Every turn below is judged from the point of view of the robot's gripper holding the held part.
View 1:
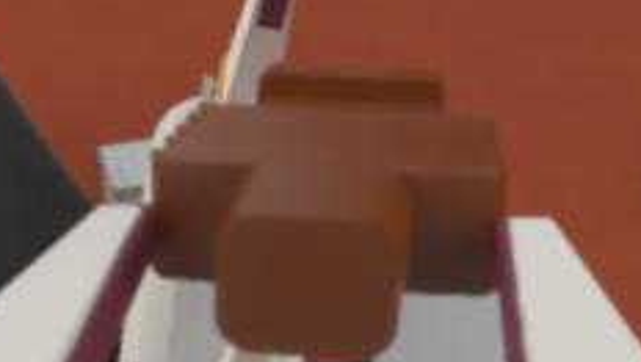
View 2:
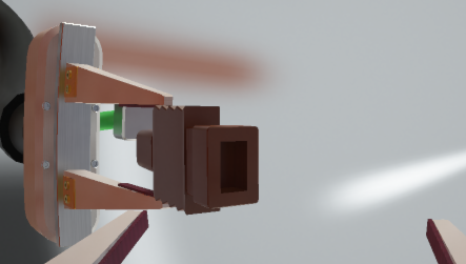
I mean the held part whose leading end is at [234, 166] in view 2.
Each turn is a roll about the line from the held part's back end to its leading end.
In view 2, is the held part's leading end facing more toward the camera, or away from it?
Toward
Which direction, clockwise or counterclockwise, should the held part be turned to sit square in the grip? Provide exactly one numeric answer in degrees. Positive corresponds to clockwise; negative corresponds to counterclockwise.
-1.4
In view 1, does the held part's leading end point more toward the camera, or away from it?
Away
